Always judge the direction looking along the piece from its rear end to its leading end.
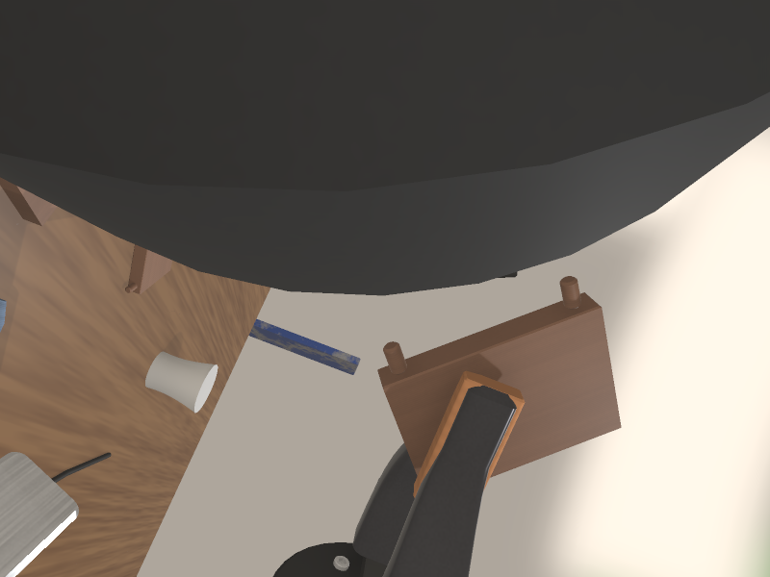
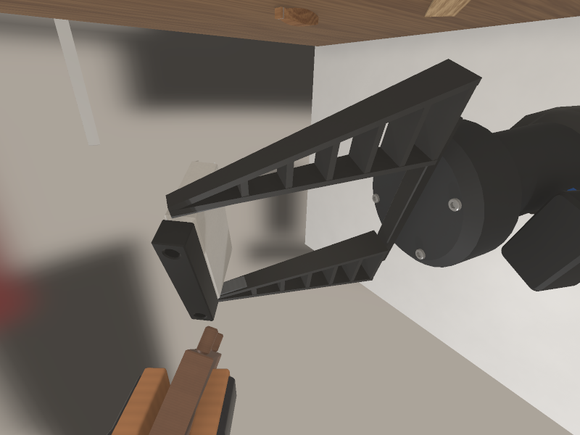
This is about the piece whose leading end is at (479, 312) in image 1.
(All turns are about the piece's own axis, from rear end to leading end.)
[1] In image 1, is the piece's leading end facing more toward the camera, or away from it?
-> Toward

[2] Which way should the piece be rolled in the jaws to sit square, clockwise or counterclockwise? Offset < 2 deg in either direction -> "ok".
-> Counterclockwise

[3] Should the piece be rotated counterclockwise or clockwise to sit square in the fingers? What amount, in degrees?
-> 10 deg counterclockwise
